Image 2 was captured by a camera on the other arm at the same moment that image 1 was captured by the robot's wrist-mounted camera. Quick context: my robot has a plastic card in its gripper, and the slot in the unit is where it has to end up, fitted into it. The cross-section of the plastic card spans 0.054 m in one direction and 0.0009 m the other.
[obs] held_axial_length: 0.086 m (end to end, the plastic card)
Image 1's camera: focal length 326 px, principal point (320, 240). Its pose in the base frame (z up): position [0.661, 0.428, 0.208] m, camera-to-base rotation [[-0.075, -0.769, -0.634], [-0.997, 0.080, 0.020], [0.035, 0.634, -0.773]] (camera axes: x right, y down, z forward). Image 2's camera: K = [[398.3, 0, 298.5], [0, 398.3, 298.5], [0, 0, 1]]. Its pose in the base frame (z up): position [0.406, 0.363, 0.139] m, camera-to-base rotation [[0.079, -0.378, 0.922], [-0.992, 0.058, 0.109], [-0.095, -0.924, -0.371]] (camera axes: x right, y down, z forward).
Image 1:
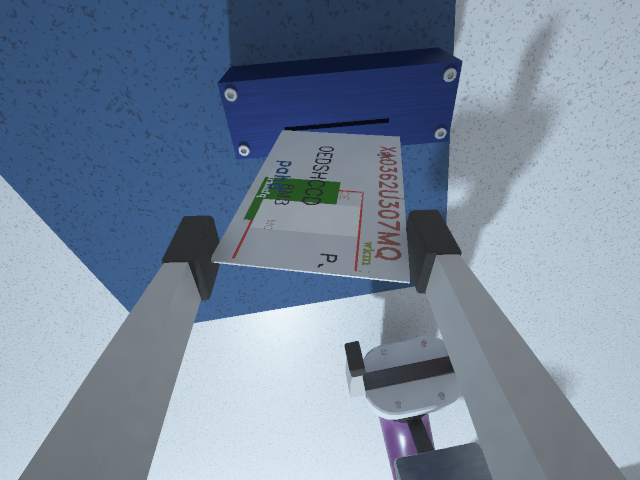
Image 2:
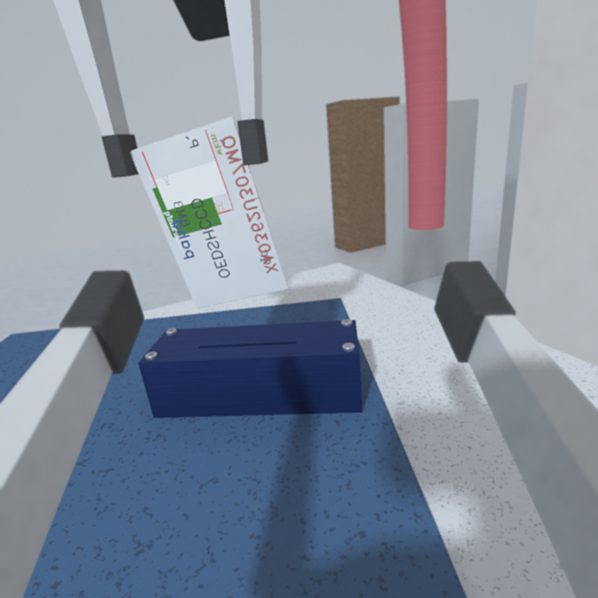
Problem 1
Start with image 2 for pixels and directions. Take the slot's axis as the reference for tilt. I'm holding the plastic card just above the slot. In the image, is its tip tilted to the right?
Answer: Yes

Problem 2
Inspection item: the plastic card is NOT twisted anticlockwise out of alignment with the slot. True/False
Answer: True

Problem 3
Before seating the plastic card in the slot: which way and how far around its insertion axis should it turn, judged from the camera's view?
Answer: counterclockwise 4°

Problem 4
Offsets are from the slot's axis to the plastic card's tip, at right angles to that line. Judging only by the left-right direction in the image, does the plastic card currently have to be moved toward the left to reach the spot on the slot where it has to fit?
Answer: Yes

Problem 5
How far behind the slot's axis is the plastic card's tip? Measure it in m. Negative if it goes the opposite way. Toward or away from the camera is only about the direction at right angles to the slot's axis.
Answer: 0.0050

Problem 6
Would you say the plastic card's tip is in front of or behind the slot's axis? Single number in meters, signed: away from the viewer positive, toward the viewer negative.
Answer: 0.0050
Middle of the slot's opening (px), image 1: (336, 124)
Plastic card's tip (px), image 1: (339, 134)
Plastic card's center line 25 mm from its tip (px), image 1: (333, 160)
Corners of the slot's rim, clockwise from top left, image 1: (284, 127), (389, 118), (389, 122), (284, 131)
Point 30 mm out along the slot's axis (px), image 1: (341, 148)
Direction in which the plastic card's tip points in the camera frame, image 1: [0.15, -0.66, 0.73]
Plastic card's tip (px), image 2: (241, 298)
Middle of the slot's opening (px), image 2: (246, 345)
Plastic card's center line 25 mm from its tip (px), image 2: (225, 256)
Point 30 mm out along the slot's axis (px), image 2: (238, 294)
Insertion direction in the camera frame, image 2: [0.09, 0.92, 0.37]
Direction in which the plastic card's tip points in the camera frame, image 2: [0.28, 0.88, 0.38]
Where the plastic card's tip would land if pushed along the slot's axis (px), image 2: (248, 340)
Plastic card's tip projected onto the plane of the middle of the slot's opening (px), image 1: (335, 115)

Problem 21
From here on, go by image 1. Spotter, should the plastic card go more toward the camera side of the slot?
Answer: No

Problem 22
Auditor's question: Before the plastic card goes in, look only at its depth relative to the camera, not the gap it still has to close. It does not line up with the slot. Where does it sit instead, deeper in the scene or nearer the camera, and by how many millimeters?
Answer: Nearer the camera, 5.1 mm
